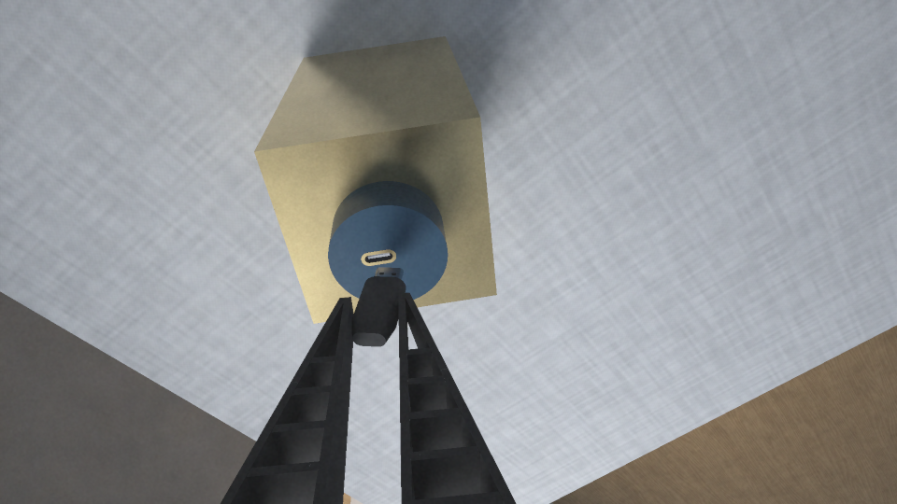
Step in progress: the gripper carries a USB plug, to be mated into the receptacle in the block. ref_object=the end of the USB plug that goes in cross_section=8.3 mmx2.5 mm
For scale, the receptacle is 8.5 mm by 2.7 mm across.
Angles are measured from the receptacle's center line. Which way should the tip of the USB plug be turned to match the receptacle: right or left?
Left
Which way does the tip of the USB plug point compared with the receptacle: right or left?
Right
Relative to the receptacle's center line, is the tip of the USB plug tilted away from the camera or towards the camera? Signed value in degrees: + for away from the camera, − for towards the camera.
-3
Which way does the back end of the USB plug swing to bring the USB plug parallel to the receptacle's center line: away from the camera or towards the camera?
towards
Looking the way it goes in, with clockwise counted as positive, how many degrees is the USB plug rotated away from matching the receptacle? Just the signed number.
+5
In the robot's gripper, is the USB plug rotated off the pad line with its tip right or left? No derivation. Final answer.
right
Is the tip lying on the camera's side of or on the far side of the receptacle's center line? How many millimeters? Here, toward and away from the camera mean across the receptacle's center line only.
far side, 2.2 mm
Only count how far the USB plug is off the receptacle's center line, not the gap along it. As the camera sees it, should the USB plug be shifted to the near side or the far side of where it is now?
the near side
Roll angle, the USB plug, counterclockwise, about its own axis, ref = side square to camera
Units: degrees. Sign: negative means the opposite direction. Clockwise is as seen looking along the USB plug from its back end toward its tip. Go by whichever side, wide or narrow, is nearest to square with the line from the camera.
19
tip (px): x=390, y=270
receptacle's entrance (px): x=378, y=257
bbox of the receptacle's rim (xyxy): [364, 252, 392, 262]
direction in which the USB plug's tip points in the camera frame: [0.10, -0.58, 0.81]
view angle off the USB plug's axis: 39°
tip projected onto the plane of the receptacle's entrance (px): x=390, y=263
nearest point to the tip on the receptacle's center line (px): x=378, y=264
